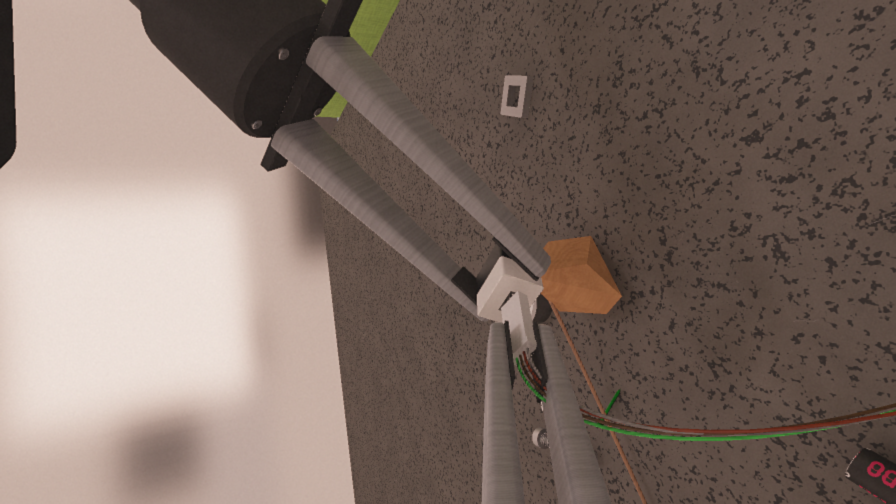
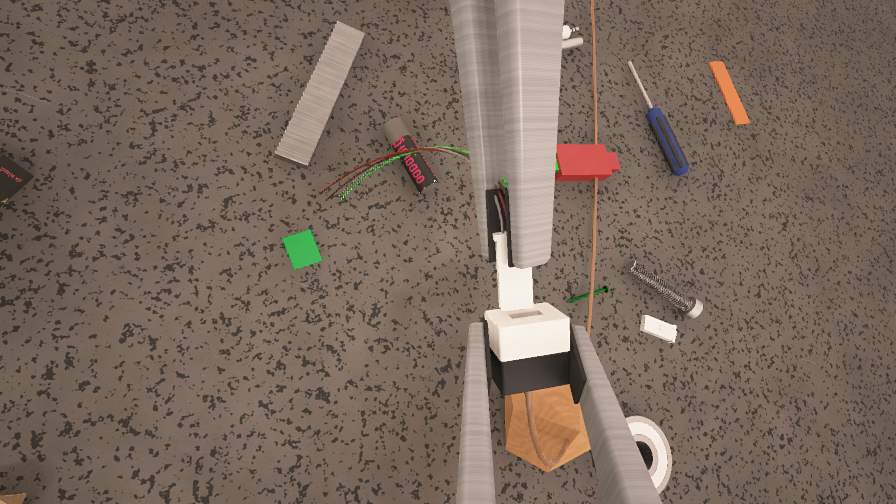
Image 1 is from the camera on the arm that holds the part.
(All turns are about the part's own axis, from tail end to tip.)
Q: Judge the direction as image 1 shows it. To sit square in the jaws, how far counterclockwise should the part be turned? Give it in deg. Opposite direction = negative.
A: 29
